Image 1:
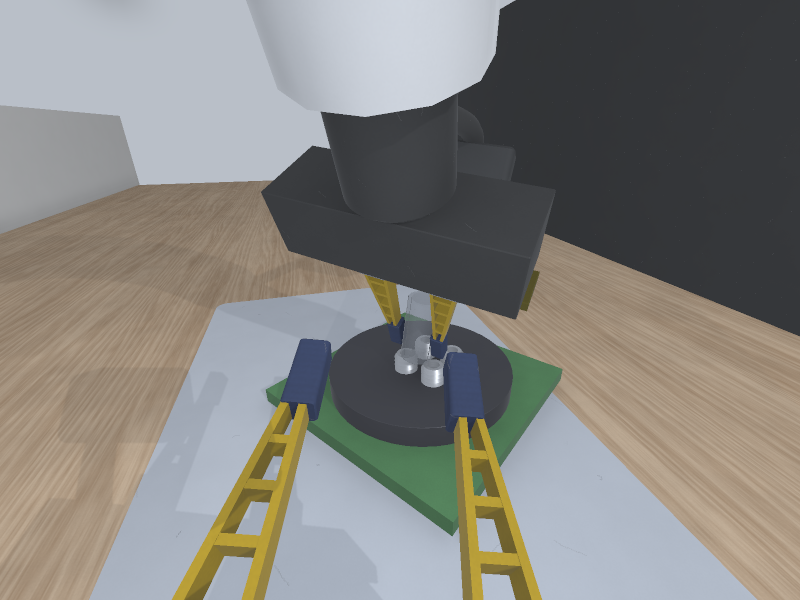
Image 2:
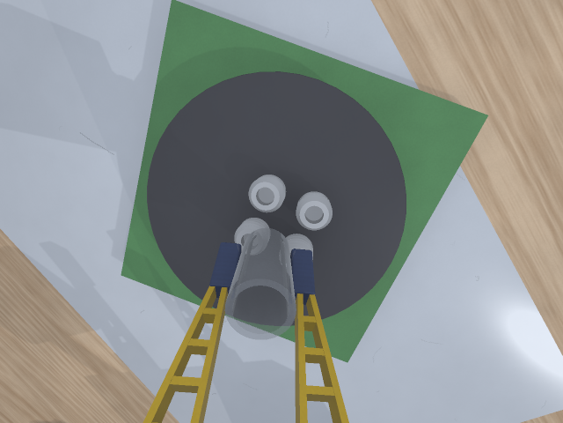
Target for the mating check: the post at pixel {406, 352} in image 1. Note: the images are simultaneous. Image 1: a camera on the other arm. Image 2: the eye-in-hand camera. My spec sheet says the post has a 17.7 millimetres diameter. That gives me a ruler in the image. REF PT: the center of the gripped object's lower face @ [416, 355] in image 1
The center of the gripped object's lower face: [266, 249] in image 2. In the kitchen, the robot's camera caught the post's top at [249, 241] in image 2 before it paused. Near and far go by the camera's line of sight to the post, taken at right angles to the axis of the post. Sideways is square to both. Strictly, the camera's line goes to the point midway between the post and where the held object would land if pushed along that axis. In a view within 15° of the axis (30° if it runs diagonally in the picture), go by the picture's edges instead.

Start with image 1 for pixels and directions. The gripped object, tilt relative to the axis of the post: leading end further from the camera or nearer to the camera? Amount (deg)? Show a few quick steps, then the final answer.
If it were straight, the gripped object would be seen about 57° from end-on
It's seen about 55° from end-on
Its tail end leans 57 - 55 = 2° nearer to the camera, so its leading end points further from the camera
Final answer: further, 2°

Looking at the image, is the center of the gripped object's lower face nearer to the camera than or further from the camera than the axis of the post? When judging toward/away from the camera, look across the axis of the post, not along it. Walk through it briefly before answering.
Image 1: leading end at [416, 355], post at [406, 352]
Image 2: leading end at [266, 249], post at [249, 241]
Let g be the gap along the axis, d the offset away from image 1's camera, and s the offset to the right in image 1
s ≈ 7.4 mm
In image 1 it looks -1.9 mm out along the axis: 0.84 g + 0.54 d - 0.01 s = -1.9
In image 2 it looks -1.0 mm out along the axis: 0.43 g - 0.59 d - 0.68 s = -1.0
Solving: g = 1.5 mm, d = -5.7 mm
Final answer: nearer

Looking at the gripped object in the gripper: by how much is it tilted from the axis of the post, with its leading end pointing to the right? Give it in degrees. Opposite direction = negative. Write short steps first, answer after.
Leading end at [416, 355]
30 mm back along its center line: [421, 320]
If it were straight, that would be at [416, 319]
The difference has a component of 4.9 px to the right
At about 1.43 px/mm, that's 4.9 / 1.43 = 3.4 mm
Its tail end leans asin(3.4 / 30) = 7° that way, so its leading end points to the left
Final answer: -7
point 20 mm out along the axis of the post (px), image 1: [406, 329]
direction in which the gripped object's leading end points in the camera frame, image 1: [-0.11, 0.88, 0.45]
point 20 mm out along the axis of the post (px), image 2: [238, 259]
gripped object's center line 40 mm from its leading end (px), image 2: [261, 297]
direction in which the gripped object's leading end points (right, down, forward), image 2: [-0.01, -0.28, 0.96]
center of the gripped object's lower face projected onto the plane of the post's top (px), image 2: [266, 248]
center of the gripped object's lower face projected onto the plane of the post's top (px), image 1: [416, 357]
